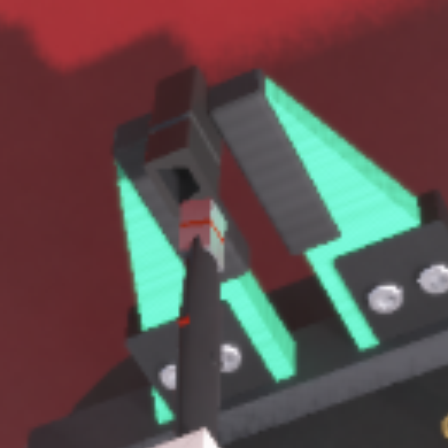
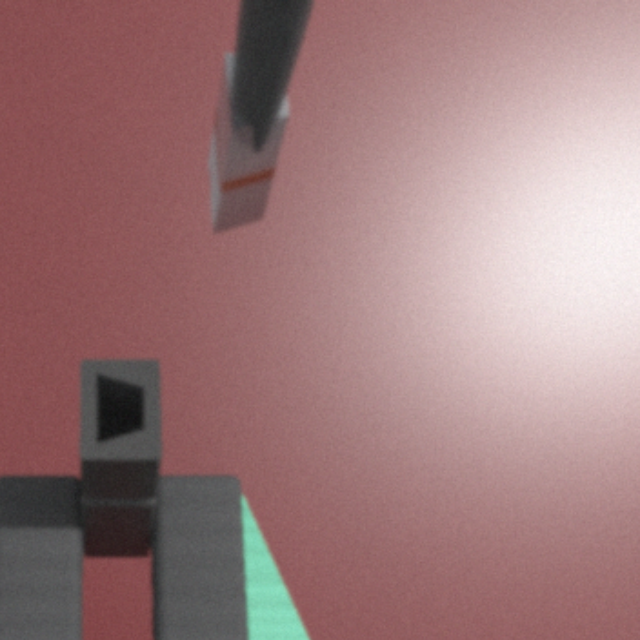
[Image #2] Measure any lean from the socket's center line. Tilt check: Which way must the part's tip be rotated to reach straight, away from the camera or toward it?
The tip must be rotated 2° toward the camera.

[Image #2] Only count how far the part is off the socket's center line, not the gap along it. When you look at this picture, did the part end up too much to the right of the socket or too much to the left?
right

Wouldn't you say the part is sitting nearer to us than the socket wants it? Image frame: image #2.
No
